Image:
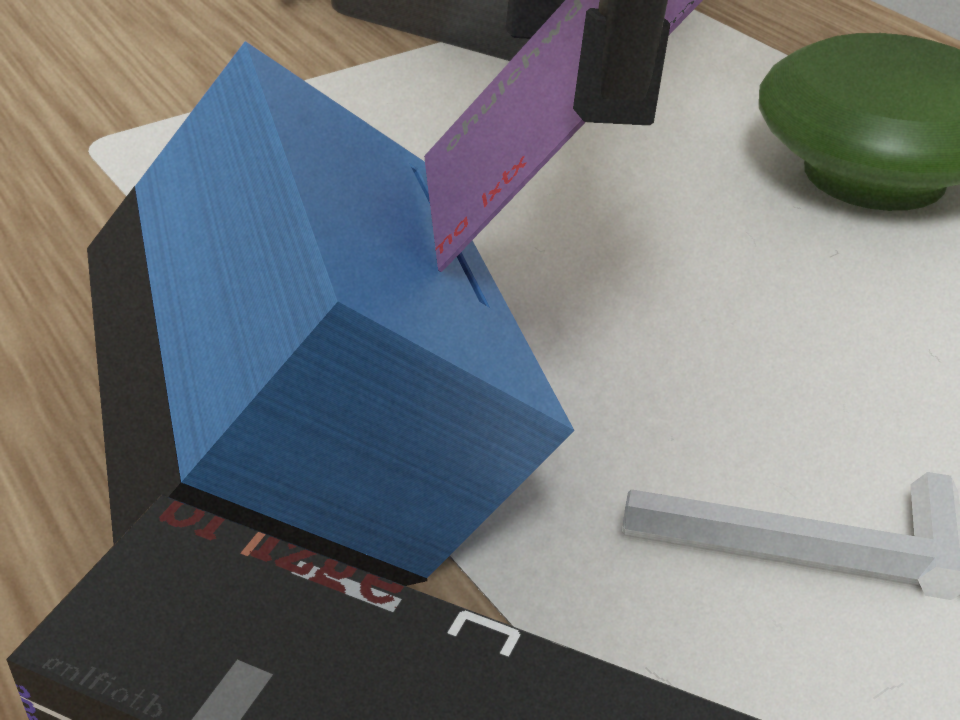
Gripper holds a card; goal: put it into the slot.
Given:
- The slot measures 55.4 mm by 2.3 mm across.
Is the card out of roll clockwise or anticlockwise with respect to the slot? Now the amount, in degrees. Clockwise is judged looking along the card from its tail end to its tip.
13 degrees clockwise
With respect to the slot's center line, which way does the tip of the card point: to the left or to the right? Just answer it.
left
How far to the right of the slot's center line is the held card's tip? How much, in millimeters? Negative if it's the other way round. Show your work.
Tip at (431, 209), slot at (446, 229)
Gap along the axis ≈ 1.8 mm
Pushed straight in, it lands at (426, 215)
Its miss has a component of 24.5 px to the left
Scale that way ≈ 4.75 px/mm
Offset = 24.5 / 4.75 = 5.2 mm
=> -5.2
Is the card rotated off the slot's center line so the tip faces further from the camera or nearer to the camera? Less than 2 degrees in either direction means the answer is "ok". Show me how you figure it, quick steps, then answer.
Tip at (431, 209)
30 mm back along its center line: (528, 105)
If it were straight, that would be at (526, 101)
The difference has a component of 1.1 px nearer to the camera
At about 0.68 px/mm, that's 1.1 / 0.68 = 1.6 mm
Its tail end leans asin(1.6 / 30) = 3° that way, so its tip points further from the camera
=> further
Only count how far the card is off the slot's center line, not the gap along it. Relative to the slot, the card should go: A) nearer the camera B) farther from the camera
B
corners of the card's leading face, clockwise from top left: (423, 158), (426, 161), (440, 269), (436, 266)
